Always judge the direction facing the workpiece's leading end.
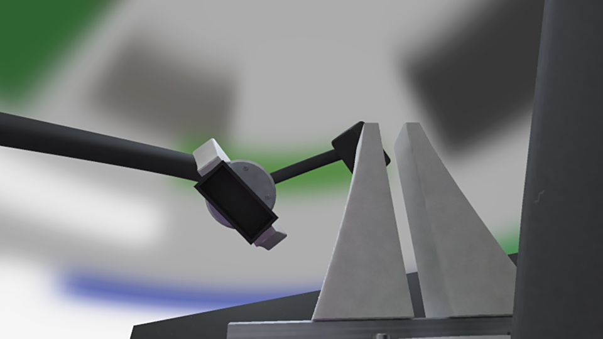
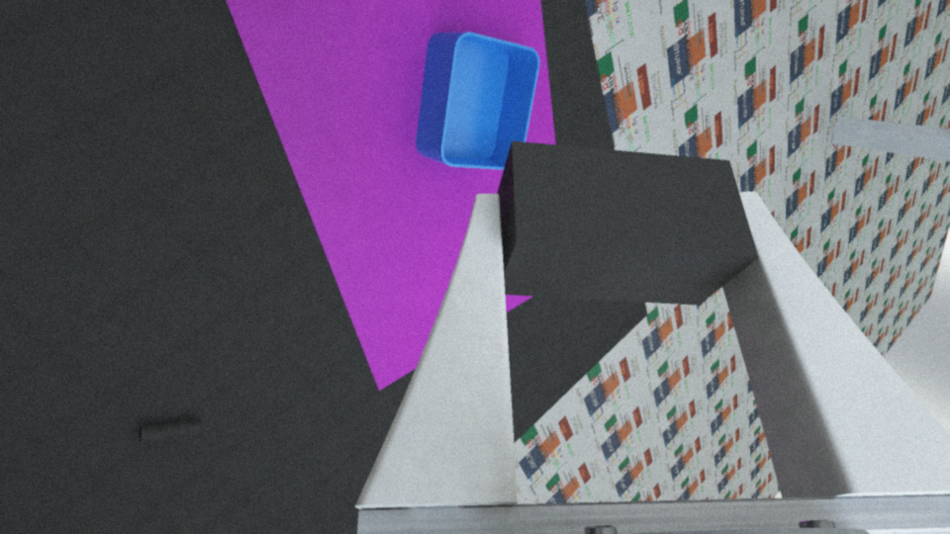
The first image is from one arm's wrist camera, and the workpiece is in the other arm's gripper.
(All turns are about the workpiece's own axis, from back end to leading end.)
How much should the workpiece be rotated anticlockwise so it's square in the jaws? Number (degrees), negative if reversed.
-6

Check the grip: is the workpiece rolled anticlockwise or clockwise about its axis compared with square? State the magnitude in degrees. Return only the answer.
6° anticlockwise

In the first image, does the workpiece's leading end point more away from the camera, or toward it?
toward
